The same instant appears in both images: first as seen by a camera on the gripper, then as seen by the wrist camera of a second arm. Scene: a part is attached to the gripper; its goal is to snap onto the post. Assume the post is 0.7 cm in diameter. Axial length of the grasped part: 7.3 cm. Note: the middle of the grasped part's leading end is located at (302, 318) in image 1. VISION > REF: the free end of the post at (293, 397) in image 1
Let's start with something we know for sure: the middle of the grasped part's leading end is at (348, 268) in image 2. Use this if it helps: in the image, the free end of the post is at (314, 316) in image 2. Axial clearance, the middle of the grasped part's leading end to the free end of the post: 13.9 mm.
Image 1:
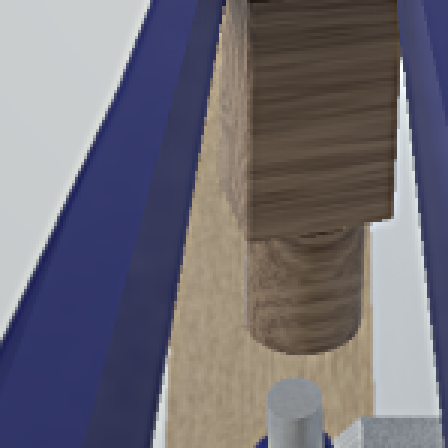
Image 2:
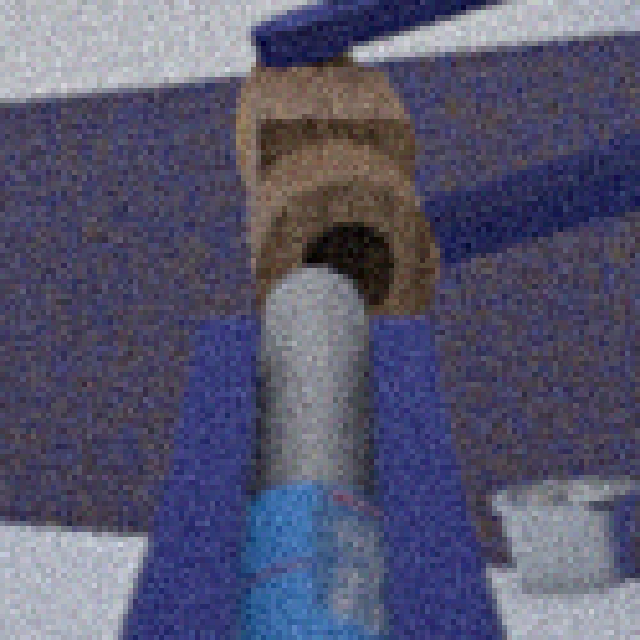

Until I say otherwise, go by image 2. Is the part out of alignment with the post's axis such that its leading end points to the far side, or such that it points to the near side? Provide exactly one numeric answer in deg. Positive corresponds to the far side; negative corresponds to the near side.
-4

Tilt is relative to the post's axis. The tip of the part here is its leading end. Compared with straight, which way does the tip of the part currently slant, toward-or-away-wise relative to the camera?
Toward the camera

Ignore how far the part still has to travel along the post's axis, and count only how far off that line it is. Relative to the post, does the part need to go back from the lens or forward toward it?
Forward toward the lens, 0.9 mm.

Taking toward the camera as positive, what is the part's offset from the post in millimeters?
-0.9 mm

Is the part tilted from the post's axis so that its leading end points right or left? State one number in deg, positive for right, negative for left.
3

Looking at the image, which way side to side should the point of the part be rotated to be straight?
Left

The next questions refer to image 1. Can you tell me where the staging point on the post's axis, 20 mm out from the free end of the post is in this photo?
(288, 264)

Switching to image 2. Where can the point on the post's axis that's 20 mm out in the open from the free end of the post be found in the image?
(315, 234)

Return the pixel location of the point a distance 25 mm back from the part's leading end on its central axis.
(328, 201)

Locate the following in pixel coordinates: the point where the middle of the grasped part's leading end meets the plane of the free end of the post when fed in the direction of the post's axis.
(351, 328)

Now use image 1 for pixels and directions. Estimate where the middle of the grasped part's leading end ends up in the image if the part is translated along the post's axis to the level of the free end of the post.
(306, 410)
